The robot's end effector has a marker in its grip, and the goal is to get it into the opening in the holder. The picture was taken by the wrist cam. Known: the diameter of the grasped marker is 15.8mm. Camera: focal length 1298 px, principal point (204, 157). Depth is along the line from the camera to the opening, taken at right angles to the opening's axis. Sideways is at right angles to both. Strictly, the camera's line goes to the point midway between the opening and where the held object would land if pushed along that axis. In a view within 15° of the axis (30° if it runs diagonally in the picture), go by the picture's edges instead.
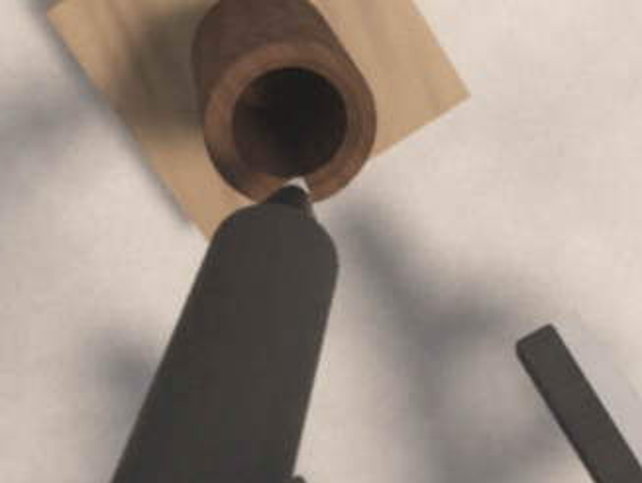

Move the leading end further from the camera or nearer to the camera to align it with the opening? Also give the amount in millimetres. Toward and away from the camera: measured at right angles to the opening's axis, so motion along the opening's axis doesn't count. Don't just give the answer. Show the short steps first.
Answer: Leading end at (298, 182), opening at (290, 126)
Gap along the axis ≈ 10.7 mm
Pushed straight in, it lands at (289, 157)
Its miss has a component of 28.5 px further from the camera
Scale that way ≈ 6.7 px/mm
Offset = 28.5 / 6.7 = 4.3 mm
So: Nearer, 4.3 mm

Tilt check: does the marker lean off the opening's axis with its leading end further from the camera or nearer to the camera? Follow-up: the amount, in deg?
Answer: Nearer, 2 degrees

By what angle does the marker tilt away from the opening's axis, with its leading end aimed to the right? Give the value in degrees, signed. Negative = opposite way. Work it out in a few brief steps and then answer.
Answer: Leading end at (298, 182)
50 mm back along its center line: (228, 402)
If it were straight, that would be at (359, 350)
The difference has a component of 142.6 px to the left
At about 10.1 px/mm, that's 142.6 / 10.1 = 14.1 mm
Its back end leans asin(14.1 / 50) = 16° that way, so its leading end points to the right
So: +16
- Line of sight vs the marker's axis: 28 degrees
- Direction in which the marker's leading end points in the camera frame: [0.20, -0.42, 0.88]
